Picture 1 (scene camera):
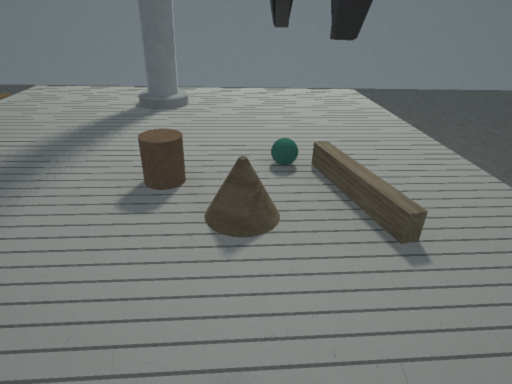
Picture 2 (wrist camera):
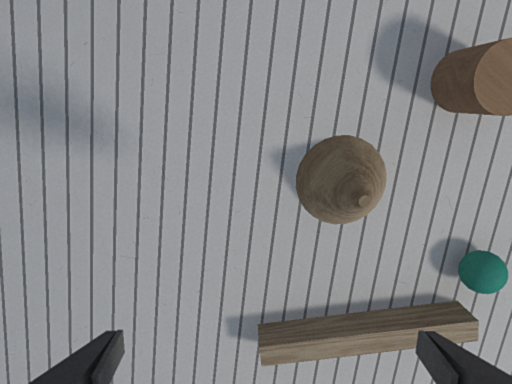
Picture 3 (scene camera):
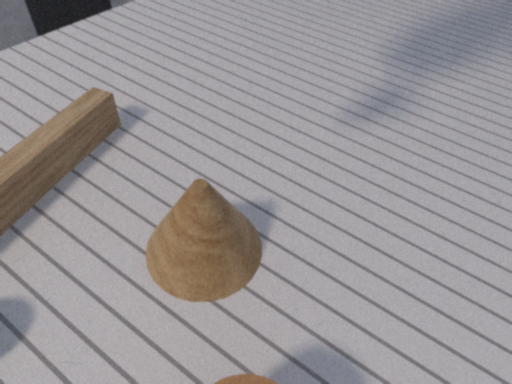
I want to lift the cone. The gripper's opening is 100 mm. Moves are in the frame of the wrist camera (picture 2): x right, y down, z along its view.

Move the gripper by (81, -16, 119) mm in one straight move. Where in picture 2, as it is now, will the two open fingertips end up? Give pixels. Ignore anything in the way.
(311, 243) and (459, 244)

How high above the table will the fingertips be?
32 mm

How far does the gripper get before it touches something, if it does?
All the way

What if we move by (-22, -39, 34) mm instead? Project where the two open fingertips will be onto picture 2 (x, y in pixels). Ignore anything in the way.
(102, 218) and (333, 221)

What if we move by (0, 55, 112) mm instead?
(187, 355) and (341, 355)
